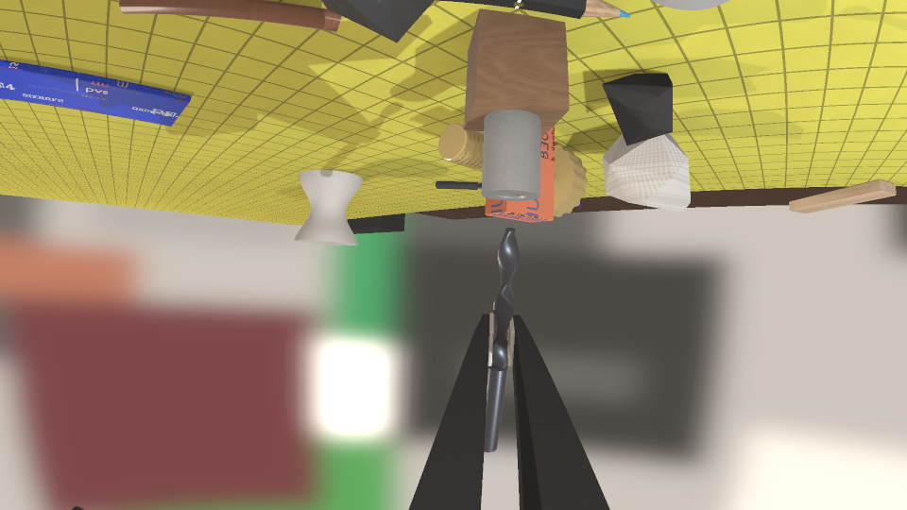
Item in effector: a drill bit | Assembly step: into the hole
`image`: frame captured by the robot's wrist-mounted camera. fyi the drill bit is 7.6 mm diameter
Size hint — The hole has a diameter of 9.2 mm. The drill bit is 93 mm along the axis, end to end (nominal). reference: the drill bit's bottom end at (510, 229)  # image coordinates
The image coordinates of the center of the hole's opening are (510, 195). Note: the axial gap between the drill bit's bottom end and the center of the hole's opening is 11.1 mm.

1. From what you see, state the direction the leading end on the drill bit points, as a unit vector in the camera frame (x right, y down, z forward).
[0.05, -0.97, -0.25]

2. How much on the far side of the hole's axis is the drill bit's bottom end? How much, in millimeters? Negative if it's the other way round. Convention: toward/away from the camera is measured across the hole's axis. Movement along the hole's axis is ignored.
2

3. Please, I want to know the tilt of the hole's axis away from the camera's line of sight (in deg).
79

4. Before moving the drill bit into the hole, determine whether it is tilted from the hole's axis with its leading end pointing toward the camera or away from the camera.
Toward

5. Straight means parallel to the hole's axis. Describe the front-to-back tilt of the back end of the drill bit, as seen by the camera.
Leaning away from the camera

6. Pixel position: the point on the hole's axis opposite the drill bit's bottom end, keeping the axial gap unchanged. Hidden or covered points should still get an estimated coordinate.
(509, 228)

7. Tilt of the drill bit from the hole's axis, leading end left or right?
Right

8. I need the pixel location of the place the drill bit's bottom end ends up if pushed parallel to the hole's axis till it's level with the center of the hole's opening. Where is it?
(511, 196)

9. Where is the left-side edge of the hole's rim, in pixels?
(496, 195)

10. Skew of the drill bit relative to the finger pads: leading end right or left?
Right

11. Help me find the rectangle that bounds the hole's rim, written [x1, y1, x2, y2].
[497, 193, 524, 198]
